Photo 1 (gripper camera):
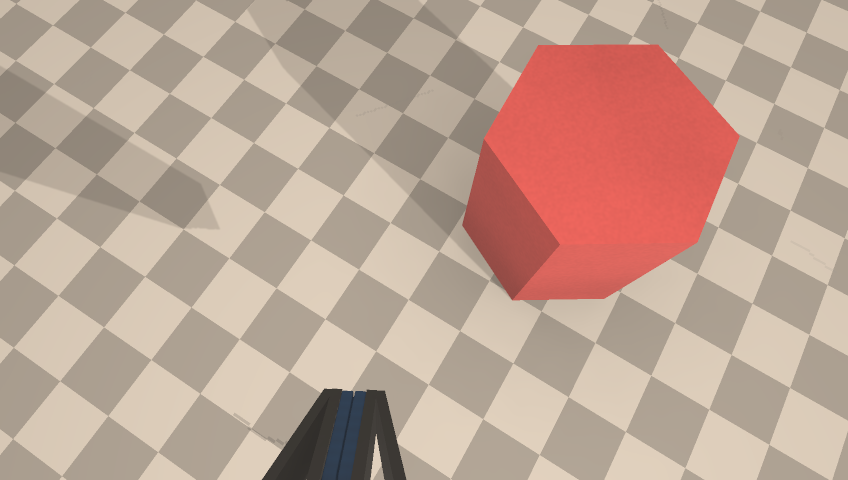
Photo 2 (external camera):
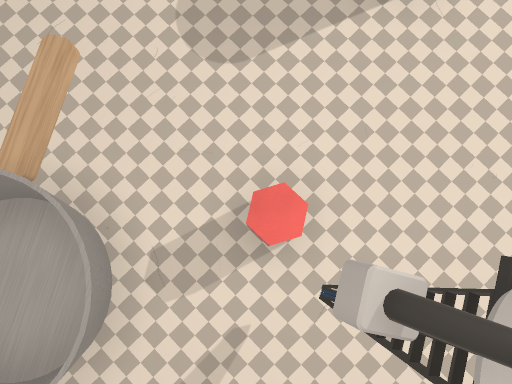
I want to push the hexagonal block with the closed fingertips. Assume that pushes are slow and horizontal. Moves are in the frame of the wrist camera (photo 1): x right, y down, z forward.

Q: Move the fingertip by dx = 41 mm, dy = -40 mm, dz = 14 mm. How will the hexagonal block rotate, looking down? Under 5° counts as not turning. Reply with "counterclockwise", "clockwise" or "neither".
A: neither
